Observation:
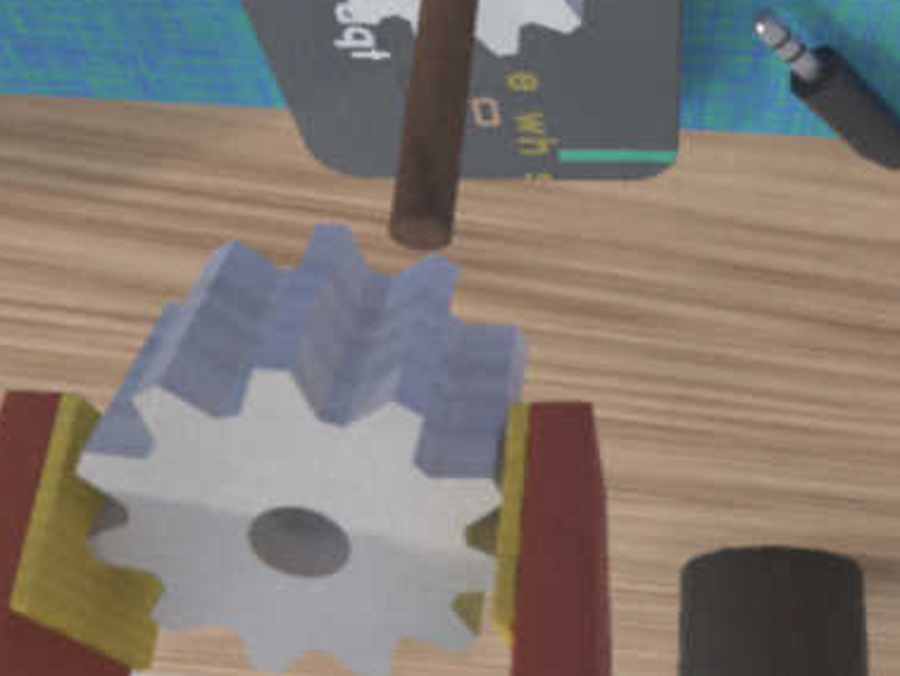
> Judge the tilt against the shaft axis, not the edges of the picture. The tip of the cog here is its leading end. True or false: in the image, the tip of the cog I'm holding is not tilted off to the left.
True

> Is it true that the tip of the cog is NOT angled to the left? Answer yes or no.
yes

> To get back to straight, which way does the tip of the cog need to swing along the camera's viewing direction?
Toward the camera

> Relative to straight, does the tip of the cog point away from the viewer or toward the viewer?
away

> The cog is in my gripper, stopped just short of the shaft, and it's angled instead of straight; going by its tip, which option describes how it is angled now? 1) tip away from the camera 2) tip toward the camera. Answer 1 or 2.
1

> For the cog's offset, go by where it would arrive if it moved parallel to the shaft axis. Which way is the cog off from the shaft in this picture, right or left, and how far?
Left, 4 mm

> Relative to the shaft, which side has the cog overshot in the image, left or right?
Left

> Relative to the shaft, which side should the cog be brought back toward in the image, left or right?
Right
